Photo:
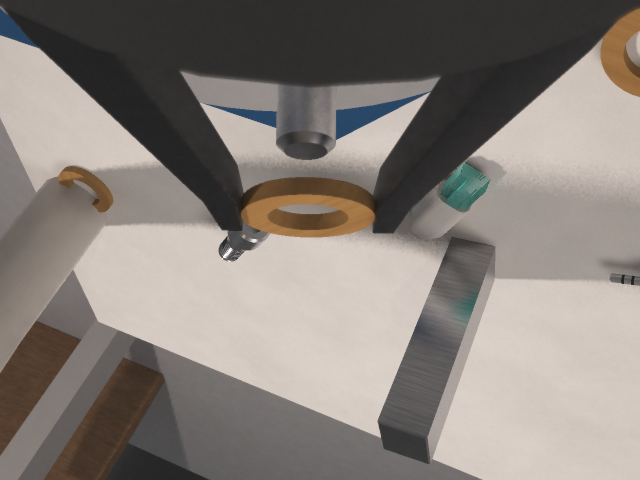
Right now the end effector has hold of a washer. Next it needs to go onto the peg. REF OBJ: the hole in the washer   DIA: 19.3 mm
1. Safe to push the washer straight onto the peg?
Yes. It's lined up and straight, so guide it straight on.
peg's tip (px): (305, 151)
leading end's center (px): (308, 201)
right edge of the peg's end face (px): (327, 151)
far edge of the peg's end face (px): (305, 160)
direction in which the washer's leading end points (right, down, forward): [0.01, -0.96, 0.29]
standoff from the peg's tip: 12.7 mm
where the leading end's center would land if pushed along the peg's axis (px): (309, 152)
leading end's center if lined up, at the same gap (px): (304, 200)
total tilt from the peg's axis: 0.0°
